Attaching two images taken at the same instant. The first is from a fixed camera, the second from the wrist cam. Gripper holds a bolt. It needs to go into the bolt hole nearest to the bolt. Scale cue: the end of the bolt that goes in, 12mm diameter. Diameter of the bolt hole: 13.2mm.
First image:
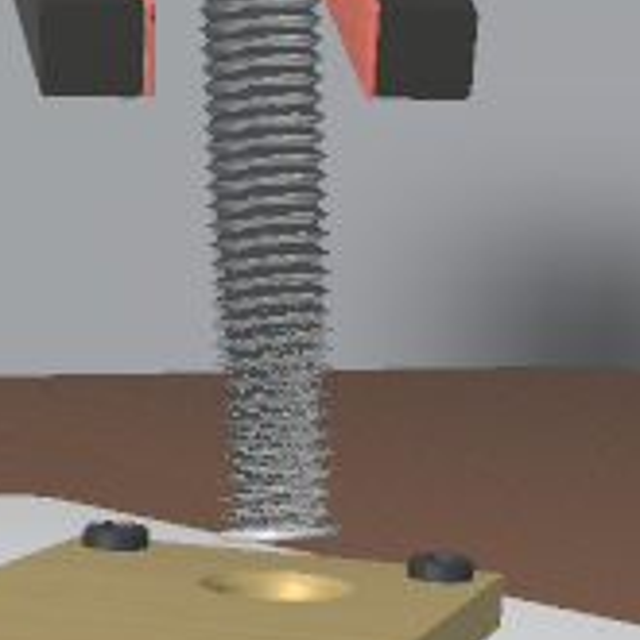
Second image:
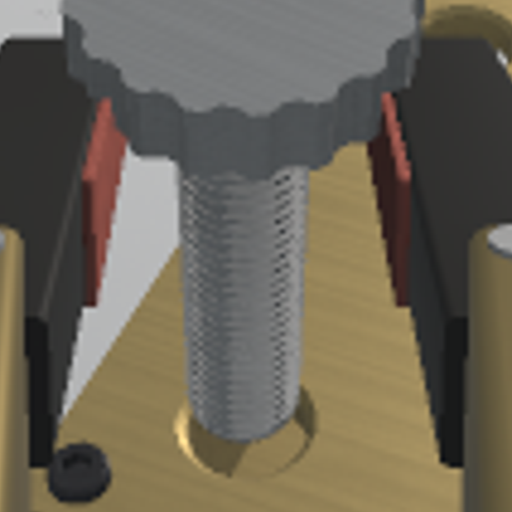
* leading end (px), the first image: (279, 538)
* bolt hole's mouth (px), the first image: (277, 585)
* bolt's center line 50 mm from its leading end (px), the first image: (261, 30)
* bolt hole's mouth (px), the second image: (246, 422)
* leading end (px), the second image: (243, 395)
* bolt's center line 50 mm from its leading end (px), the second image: (242, 93)
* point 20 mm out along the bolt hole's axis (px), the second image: (232, 298)
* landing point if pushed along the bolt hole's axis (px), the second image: (246, 422)
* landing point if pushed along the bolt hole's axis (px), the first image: (277, 585)
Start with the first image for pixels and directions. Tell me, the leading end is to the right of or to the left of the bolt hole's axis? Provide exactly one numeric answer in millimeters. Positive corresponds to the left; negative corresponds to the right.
0
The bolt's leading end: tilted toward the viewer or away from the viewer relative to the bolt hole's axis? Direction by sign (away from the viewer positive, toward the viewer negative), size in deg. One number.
-8
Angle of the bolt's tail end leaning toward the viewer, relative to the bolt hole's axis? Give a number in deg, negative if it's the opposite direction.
-8
